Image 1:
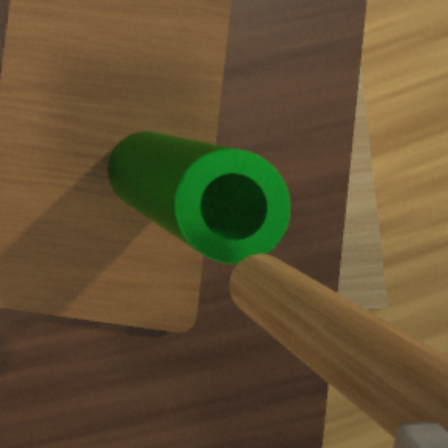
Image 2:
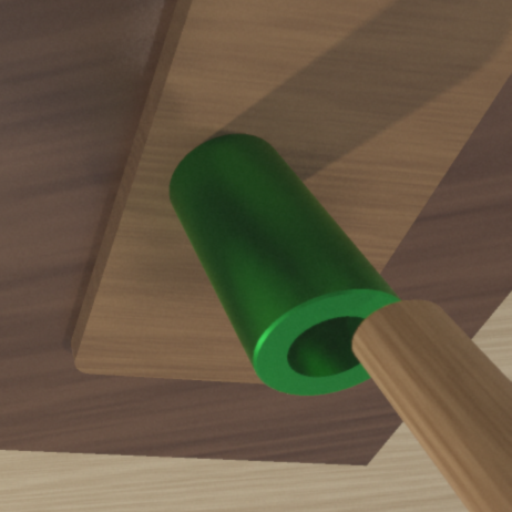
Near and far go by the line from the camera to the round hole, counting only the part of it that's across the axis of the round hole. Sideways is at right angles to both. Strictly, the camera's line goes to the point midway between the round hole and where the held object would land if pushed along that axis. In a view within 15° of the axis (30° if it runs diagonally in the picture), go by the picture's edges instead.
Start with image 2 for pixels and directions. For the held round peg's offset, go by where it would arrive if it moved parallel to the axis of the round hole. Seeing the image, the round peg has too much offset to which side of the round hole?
The right

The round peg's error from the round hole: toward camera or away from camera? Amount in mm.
Toward camera, 9.4 mm.

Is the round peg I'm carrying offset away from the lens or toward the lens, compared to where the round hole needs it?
It's offset toward the lens.

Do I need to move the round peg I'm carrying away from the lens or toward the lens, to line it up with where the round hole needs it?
I need to move it away from the lens.
